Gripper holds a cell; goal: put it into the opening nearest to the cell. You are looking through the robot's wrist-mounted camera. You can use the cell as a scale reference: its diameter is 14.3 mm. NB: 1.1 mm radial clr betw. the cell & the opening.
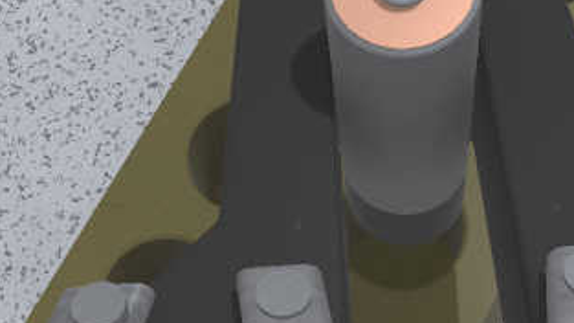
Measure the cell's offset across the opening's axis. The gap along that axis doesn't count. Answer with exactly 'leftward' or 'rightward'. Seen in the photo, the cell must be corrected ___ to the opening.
leftward

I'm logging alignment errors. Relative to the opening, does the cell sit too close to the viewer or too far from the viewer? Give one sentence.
It sits too far from the viewer.

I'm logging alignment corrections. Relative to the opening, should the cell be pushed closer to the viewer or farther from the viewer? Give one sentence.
It should be pushed closer to the viewer.
